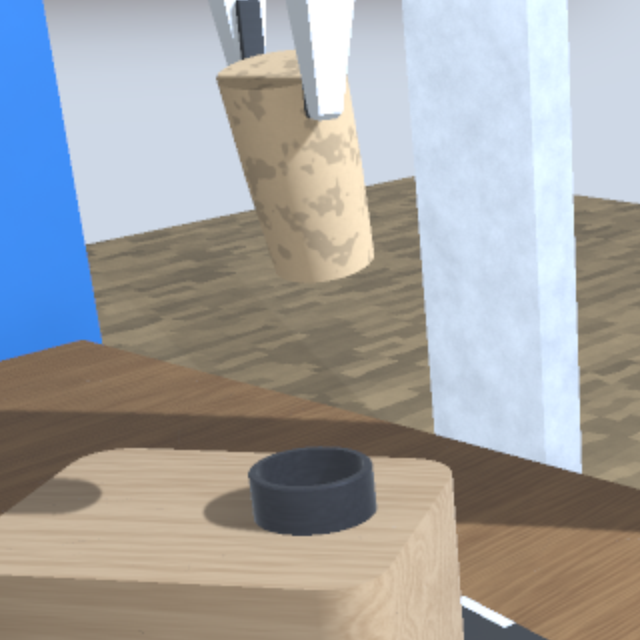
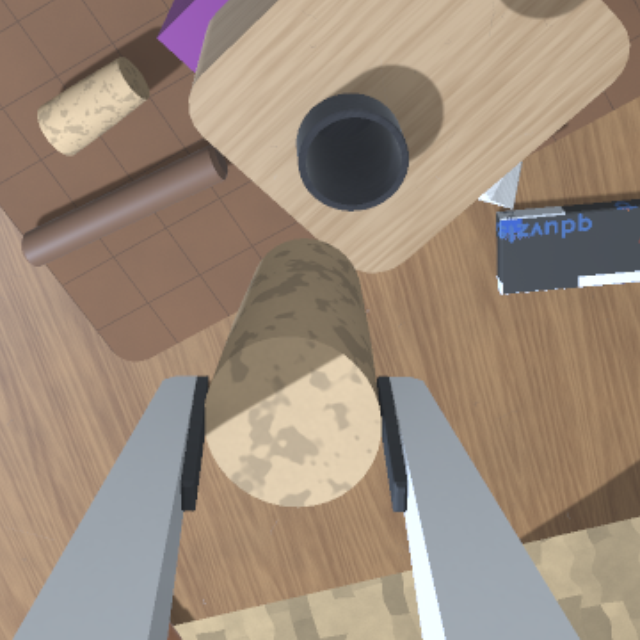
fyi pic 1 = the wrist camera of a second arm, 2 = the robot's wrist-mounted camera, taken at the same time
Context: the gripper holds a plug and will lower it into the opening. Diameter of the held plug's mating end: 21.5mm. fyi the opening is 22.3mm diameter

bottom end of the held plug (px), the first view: (324, 261)
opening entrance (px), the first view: (310, 466)
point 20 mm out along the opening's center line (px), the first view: (300, 376)
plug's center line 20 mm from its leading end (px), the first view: (301, 160)
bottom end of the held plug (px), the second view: (306, 291)
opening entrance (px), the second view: (353, 161)
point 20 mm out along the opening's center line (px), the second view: (364, 205)
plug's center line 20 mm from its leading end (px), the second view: (299, 352)
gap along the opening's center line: 45.8 mm
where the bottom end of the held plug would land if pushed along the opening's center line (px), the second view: (296, 169)
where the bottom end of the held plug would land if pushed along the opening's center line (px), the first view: (347, 482)
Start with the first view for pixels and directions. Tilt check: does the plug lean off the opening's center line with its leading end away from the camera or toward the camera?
away
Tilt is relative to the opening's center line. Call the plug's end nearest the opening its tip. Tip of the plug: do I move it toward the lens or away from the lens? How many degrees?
Toward the lens, 10°
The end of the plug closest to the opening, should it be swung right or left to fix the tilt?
It should be swung left.
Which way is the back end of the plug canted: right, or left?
It's canted left.
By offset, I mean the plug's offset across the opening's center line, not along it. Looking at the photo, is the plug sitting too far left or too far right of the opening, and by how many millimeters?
Too far right, 7.2 mm
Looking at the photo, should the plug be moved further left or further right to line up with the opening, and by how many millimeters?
Further left, 7.2 mm
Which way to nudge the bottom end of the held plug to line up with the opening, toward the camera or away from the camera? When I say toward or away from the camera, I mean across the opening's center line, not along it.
away
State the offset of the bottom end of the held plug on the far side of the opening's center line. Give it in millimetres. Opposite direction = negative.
-11.4
